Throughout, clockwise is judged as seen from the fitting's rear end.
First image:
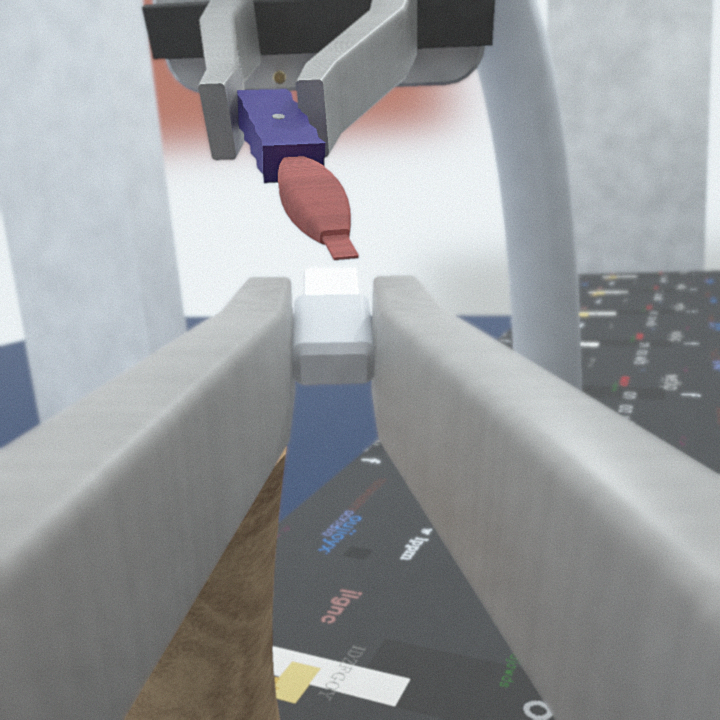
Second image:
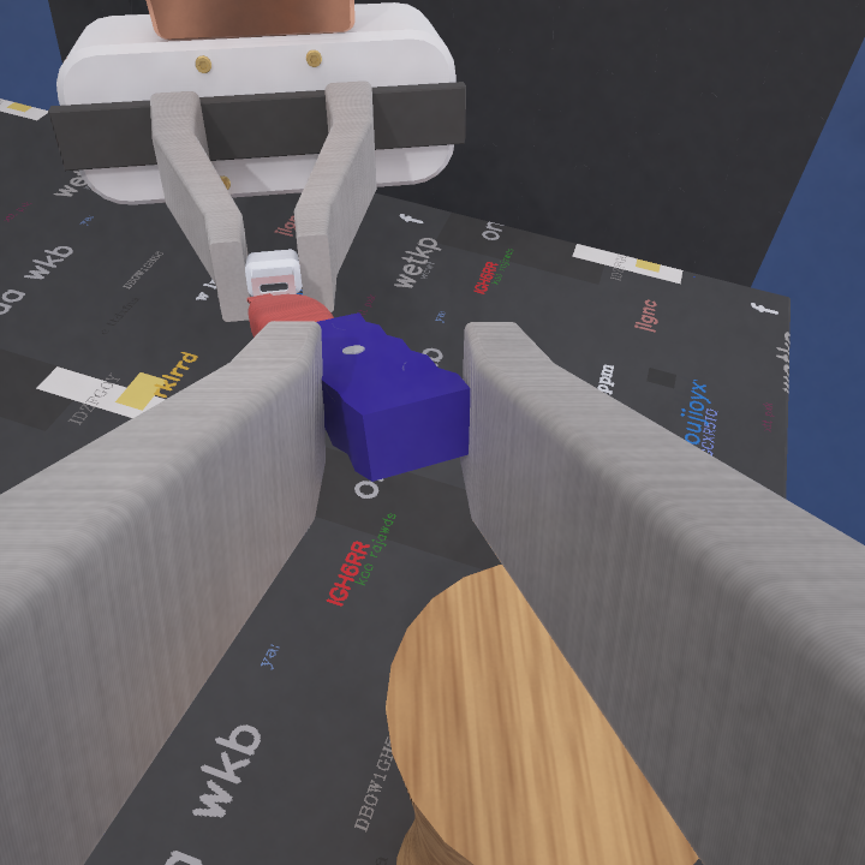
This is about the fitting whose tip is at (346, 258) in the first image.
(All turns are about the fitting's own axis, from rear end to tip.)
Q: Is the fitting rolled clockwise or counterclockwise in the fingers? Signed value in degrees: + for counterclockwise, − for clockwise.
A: +7
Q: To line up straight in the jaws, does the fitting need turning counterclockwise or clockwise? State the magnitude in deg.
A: clockwise, 7°
